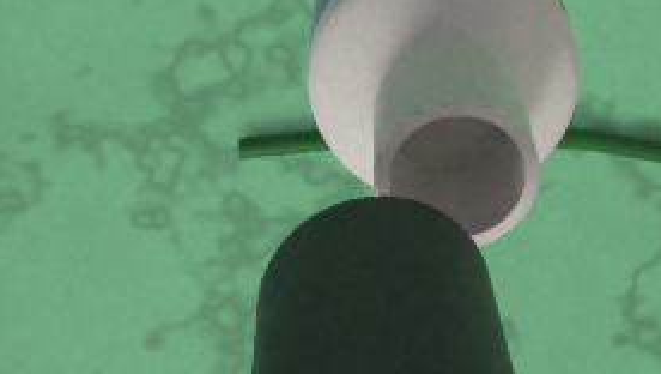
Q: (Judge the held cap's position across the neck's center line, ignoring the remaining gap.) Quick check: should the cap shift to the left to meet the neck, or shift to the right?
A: It should shift to the right.
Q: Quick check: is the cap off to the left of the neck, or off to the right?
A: It's off to the left.
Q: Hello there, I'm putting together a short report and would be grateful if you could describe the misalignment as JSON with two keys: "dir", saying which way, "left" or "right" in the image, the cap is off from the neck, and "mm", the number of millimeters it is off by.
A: {"dir": "left", "mm": 8}
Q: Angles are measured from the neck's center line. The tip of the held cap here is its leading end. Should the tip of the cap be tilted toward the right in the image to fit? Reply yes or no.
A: yes
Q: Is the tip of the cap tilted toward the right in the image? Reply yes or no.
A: no
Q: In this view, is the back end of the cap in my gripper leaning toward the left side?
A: No
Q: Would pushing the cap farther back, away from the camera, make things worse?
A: Yes
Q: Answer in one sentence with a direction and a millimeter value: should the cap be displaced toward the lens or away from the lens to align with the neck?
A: It should be displaced 4 mm toward the lens.
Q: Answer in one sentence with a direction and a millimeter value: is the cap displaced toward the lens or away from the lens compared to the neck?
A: It is displaced 4 mm away from the lens.
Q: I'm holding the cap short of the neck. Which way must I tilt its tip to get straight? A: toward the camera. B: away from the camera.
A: A
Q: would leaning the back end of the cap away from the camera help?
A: yes
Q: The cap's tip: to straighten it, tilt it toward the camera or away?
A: Toward, by 4°.
